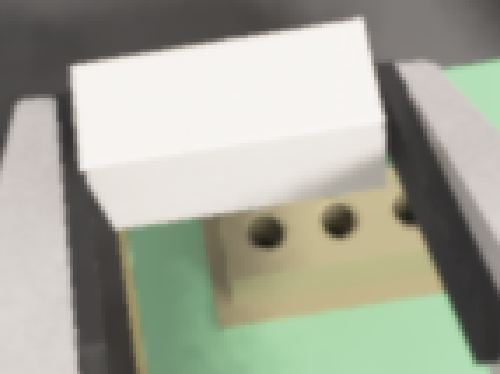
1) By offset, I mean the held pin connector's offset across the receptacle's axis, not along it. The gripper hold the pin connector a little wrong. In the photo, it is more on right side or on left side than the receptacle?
Left side
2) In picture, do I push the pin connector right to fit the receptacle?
Yes
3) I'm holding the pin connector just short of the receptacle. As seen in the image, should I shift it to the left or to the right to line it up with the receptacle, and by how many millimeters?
To the right, 9 mm
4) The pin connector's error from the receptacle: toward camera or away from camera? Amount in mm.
Toward camera, 4 mm.
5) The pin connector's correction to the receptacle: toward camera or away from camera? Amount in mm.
Away from camera, 4 mm.
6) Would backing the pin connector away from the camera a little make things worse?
No
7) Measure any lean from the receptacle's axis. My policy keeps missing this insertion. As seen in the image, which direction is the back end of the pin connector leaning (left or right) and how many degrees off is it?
Left, 5 degrees
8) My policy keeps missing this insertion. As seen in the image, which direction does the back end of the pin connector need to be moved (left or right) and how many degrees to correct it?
Right, 5 degrees
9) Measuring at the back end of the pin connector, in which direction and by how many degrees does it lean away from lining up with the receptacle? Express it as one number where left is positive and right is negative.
+5°
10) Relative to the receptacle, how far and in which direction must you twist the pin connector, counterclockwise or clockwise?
Twist it 2° counterclockwise.
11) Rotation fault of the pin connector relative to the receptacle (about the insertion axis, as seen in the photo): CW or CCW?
CW
